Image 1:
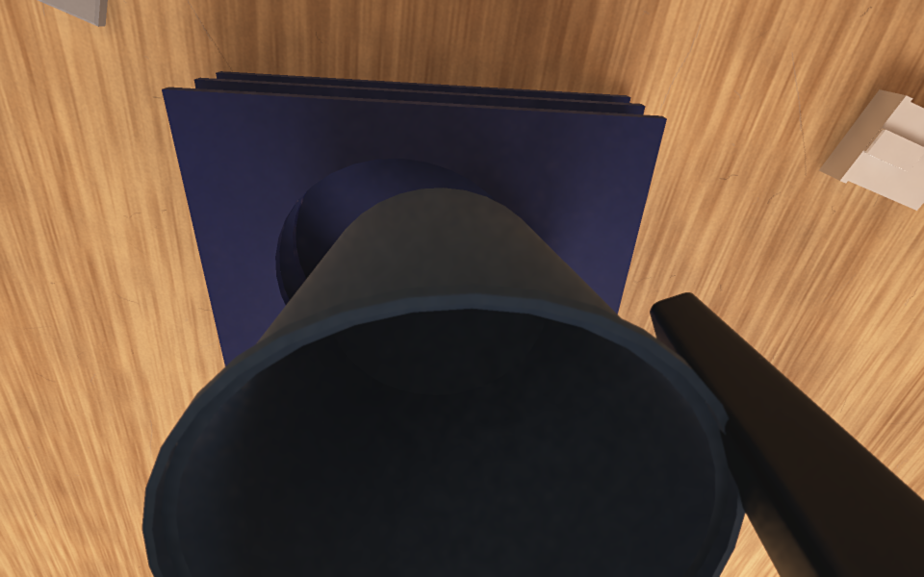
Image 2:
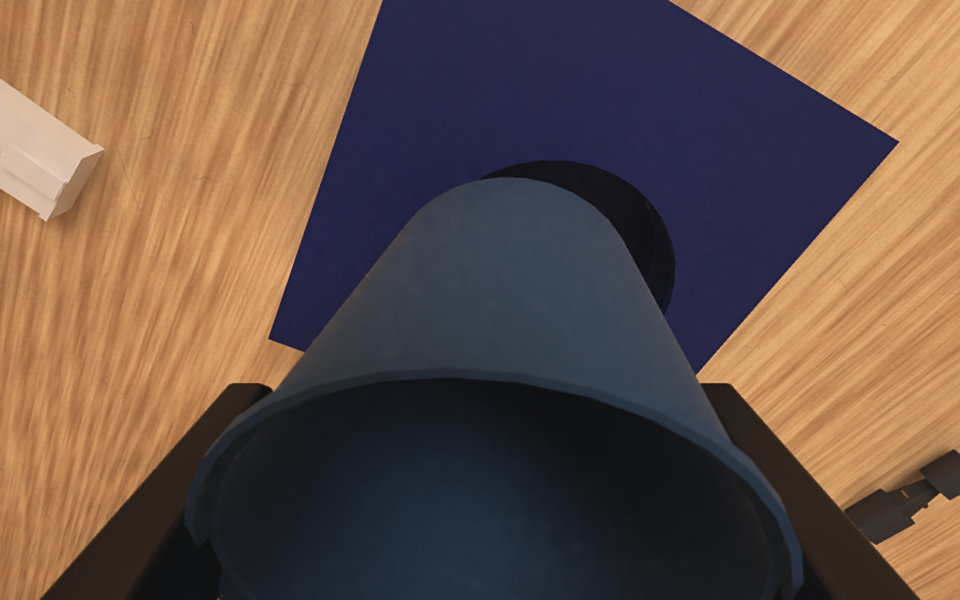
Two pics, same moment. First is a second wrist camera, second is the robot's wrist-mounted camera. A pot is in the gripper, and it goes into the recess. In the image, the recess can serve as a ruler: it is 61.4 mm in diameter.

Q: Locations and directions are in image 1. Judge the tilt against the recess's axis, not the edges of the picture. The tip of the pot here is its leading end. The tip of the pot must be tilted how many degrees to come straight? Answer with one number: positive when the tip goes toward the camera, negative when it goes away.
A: +5.1°
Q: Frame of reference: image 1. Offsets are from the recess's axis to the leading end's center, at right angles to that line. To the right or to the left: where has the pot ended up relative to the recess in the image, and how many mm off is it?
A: To the right, 9 mm
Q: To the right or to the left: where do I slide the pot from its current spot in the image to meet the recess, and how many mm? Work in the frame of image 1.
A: To the left, 9 mm
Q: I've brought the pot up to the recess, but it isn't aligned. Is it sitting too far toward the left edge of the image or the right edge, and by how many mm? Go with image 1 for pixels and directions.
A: The right edge, 9 mm
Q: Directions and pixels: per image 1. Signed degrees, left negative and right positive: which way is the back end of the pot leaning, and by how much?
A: +3.3°
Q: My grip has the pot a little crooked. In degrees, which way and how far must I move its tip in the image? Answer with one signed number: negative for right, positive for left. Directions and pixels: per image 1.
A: -3.3°
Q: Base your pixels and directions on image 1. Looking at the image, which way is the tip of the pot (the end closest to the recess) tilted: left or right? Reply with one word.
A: left
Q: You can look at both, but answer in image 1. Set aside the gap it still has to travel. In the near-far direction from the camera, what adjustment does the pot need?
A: Move it farther from the camera.
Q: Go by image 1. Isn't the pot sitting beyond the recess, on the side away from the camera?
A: No
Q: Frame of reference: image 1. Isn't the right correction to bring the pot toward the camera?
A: No
